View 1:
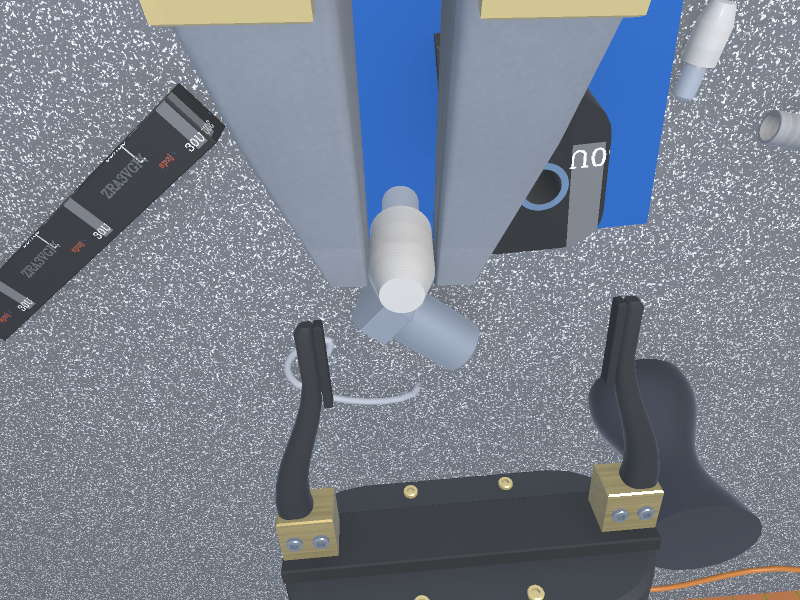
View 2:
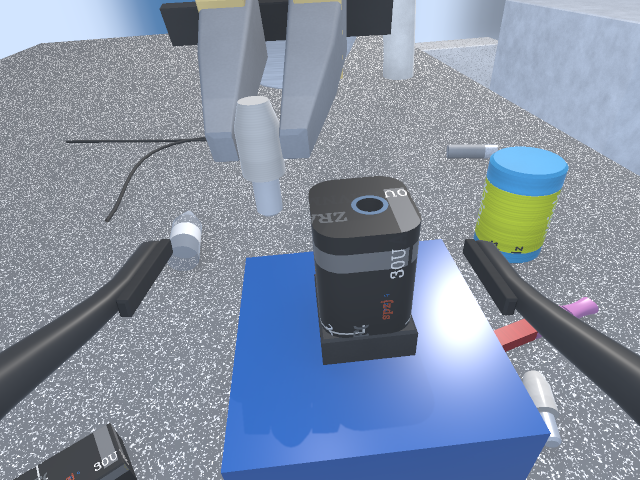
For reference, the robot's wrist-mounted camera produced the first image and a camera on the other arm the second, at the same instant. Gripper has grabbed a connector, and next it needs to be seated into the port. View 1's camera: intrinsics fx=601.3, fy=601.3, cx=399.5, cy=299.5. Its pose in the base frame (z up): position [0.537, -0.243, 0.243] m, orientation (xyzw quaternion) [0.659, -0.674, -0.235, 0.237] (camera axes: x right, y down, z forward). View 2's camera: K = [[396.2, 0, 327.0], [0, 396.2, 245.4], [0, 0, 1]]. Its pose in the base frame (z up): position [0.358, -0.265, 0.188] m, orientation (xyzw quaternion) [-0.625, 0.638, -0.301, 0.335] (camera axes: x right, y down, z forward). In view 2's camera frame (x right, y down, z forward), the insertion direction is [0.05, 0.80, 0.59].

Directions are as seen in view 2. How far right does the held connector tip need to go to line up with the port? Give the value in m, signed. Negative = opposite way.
0.0323
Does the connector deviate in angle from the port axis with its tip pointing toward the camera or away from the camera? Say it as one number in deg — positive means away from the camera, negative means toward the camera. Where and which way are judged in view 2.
0
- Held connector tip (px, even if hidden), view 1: [400, 199]
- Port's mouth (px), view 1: [541, 187]
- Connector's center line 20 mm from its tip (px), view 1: [401, 248]
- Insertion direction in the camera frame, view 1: [-0.01, -0.63, 0.78]
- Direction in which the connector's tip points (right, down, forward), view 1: [-0.01, -0.63, 0.78]
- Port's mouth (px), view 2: [369, 204]
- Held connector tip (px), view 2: [270, 211]
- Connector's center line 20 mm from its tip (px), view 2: [261, 153]
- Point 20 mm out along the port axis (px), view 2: [370, 146]
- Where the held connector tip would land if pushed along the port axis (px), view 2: [270, 212]
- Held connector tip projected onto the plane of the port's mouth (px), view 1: [400, 199]
